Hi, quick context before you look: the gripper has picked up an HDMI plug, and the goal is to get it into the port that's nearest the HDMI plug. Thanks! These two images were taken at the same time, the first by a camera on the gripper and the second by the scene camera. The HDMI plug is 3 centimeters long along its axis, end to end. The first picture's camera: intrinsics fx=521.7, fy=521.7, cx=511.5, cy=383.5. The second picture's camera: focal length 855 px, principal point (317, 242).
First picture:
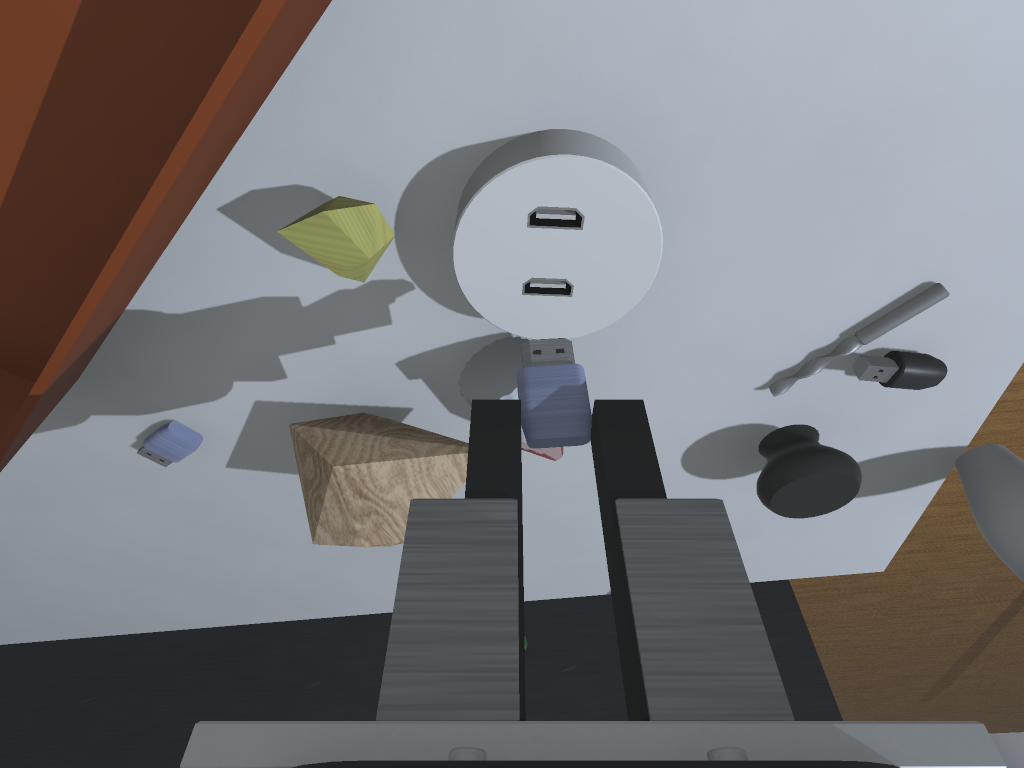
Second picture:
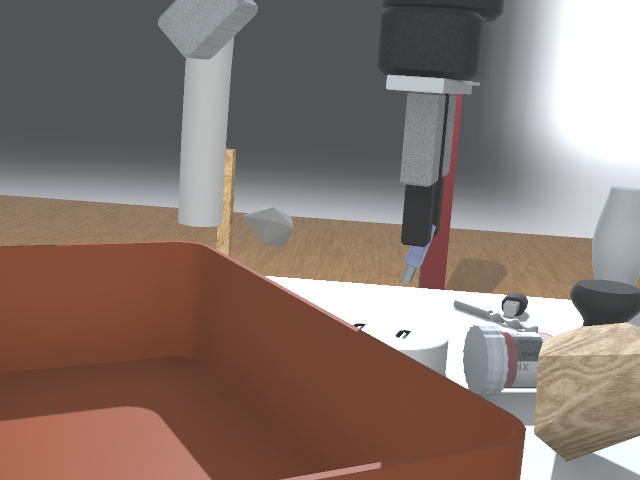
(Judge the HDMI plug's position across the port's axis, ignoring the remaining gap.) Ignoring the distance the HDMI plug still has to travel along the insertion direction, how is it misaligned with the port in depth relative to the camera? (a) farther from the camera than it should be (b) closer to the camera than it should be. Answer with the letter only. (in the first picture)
b

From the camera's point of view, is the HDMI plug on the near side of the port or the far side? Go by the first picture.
The near side.

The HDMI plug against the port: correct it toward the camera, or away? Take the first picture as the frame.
away

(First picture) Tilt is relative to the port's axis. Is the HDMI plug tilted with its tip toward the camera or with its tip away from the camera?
It's tilted 16.9° with its tip toward the camera.

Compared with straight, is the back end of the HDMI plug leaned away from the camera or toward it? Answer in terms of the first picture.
Away from the camera

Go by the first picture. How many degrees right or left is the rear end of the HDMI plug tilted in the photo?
2.5° right.

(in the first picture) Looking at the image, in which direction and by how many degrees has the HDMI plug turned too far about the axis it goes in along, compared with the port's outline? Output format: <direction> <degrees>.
counterclockwise 2.8

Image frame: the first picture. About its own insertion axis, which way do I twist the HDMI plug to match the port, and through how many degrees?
Clockwise, through 2.8 degrees.

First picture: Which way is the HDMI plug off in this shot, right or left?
It's off to the left.
